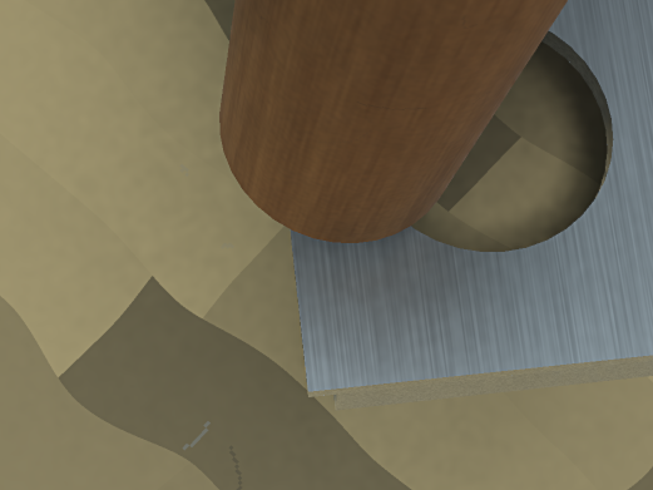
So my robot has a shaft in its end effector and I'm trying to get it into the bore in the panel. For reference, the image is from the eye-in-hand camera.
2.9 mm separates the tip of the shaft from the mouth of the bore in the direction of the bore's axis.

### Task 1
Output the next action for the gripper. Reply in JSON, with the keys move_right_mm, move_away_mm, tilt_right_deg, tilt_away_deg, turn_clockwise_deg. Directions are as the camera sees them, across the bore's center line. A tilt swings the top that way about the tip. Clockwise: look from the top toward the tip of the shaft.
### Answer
{"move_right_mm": 16.3, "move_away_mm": 6.0, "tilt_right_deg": -8, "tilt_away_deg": -1, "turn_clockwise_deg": 0}
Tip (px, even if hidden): (338, 137)
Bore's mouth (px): (485, 128)
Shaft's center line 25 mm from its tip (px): (380, 23)
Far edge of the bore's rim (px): (505, 13)
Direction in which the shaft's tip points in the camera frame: [-0.25, 0.22, 0.94]
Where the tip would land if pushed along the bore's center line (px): (337, 148)
